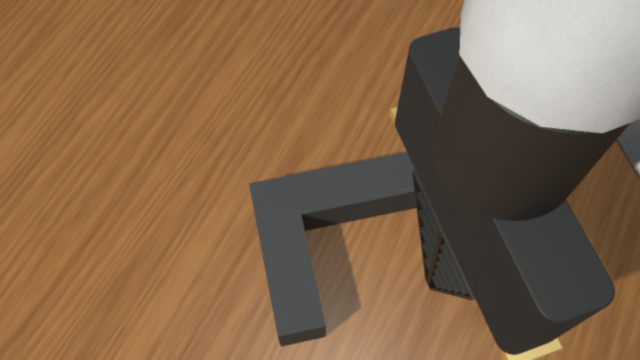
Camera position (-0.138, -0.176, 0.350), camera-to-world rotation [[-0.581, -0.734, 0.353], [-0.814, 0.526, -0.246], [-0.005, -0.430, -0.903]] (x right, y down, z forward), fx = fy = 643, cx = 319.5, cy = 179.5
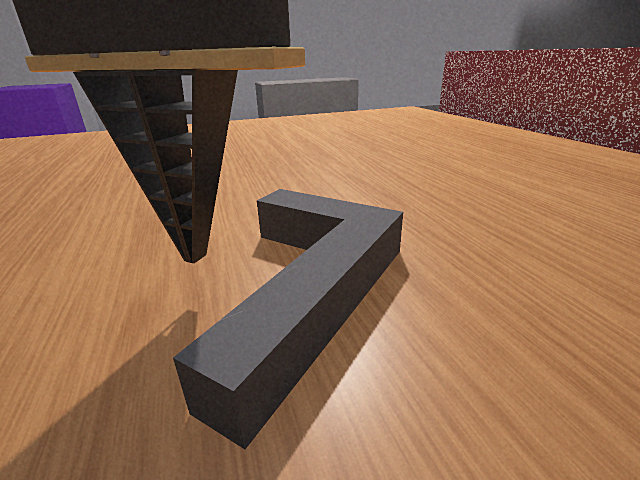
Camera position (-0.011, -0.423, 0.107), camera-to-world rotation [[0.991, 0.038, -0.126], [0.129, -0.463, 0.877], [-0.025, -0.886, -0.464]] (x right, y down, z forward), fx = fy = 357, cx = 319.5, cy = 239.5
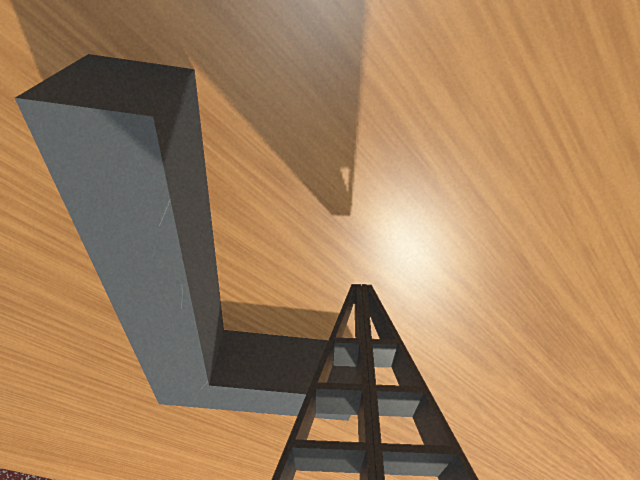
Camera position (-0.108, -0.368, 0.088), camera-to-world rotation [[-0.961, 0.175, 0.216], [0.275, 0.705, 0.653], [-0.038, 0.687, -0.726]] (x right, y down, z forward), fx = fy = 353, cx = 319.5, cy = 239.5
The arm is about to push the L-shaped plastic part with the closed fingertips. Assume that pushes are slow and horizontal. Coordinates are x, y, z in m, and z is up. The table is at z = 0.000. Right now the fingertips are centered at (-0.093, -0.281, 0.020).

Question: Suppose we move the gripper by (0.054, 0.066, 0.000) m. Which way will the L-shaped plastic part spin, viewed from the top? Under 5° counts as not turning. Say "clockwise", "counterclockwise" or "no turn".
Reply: clockwise

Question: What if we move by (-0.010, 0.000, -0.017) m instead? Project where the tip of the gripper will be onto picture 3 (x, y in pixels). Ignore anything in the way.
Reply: (388, 249)

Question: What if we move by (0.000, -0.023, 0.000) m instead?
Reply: (342, 240)
